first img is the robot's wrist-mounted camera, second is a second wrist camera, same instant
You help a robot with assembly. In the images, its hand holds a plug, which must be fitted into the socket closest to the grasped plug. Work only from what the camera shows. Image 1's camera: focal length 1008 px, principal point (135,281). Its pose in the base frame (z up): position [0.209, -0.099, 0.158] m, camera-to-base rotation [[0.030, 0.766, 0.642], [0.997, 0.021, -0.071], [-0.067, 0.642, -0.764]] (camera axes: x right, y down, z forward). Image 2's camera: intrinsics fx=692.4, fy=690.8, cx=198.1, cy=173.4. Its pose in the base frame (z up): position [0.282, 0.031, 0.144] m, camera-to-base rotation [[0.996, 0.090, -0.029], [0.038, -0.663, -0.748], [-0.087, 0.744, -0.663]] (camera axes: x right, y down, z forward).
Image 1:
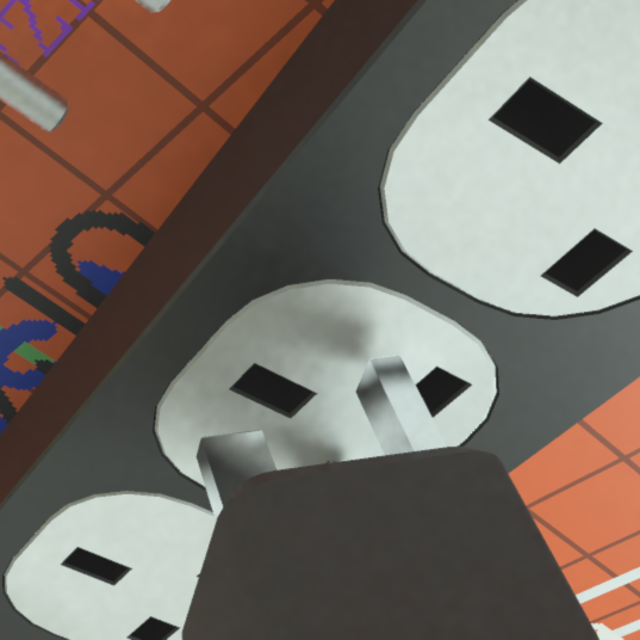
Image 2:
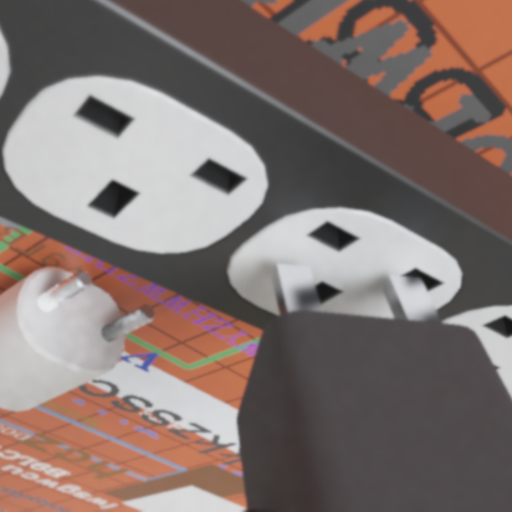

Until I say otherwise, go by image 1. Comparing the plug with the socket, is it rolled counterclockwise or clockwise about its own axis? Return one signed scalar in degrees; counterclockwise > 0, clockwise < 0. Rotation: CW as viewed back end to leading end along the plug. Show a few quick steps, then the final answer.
Across its leading end, its midline runs from (197,444) to (366,422)
Matched to the socket, that would run from (211,420) to (349,445)
So it's rolled about 25° counterclockwise
Answer: 25
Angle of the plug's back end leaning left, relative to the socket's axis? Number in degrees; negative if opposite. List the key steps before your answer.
Leading end at (283,433)
20 mm back along its center line: (339,576)
If it were straight, that would be at (291,568)
The difference has a component of 46.9 px right
At about 8.95 px/mm, that's 46.9 / 8.95 = 5.2 mm
Its back end leans asin(5.2 / 20) = 15° that way, so its leading end points left
Answer: -15
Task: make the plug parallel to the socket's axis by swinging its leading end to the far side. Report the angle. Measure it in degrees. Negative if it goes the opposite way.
10
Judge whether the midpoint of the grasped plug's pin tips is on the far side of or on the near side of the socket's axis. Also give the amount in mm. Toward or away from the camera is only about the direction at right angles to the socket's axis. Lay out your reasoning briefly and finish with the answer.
Image 1: leading end at (283,433), socket at (320,413)
Image 2: leading end at (332,313), socket at (342,280)
Let g be the gap along the axis, d the offset away from image 1's camera, and s the offset to the right in image 1
s ≈ -4.8 mm
In image 1 it looks 2.1 mm out along the axis: 0.74 g + 0.67 d + 0.02 s = 2.1
In image 2 it looks -2.3 mm across the axis (right is positive): 1.0 d + 0.09 s = -2.3
Solving: g = 4.7 mm, d = -1.9 mm
Answer: 1.9 mm to the near side
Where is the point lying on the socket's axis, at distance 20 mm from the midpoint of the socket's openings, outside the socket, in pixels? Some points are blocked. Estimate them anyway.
(332,542)
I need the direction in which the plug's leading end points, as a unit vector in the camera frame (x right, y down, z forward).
[-0.22, -0.71, 0.66]
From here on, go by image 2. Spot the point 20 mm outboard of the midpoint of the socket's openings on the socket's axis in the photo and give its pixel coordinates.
(348,376)
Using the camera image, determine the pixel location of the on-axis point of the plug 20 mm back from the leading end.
(357,395)
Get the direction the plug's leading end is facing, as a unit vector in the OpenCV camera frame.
[-0.05, -0.53, 0.84]
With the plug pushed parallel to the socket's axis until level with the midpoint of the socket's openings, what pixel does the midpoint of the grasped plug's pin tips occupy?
(331,293)
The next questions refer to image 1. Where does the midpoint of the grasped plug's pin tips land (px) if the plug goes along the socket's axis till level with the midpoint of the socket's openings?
(282,406)
